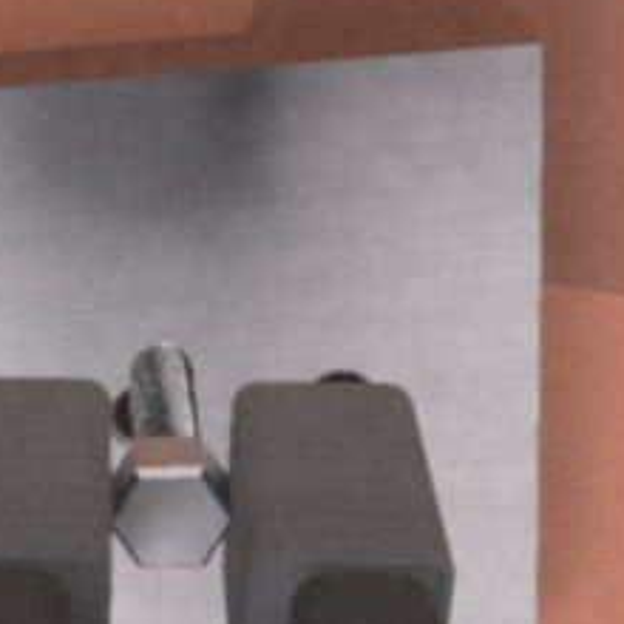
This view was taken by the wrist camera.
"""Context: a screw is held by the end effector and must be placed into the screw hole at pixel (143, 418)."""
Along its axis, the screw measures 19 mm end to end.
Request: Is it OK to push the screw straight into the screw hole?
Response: Not yet. Move the screw 1.3 mm left and 10.2 mm away from the camera. Then guide it straight in.
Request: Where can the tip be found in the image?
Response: (161, 370)
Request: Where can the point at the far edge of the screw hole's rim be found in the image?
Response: (144, 446)
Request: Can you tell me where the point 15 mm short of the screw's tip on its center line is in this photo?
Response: (169, 487)
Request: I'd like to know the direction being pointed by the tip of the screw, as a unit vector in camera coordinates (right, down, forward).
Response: [-0.01, -0.46, 0.89]
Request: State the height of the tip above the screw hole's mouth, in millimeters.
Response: 13.1 mm
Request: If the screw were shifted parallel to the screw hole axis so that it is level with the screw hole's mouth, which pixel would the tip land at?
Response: (157, 283)
